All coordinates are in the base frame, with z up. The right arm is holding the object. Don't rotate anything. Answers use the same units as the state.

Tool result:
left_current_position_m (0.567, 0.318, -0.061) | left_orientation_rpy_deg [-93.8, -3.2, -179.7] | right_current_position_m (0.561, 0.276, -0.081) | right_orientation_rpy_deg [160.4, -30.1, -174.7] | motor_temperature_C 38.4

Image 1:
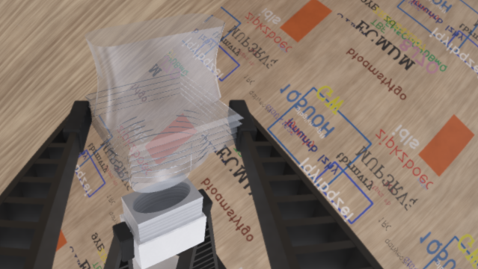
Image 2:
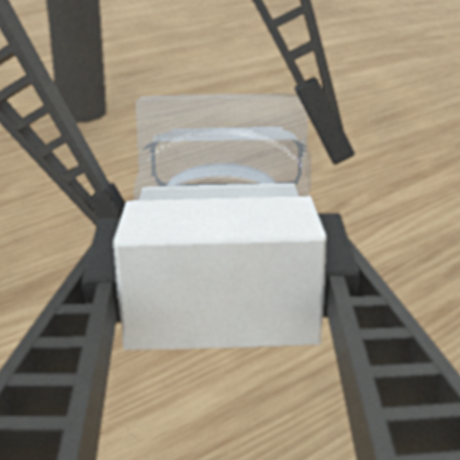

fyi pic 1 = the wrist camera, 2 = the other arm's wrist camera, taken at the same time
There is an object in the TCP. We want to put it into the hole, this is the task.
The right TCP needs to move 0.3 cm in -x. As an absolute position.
(0.558, 0.276, -0.081)
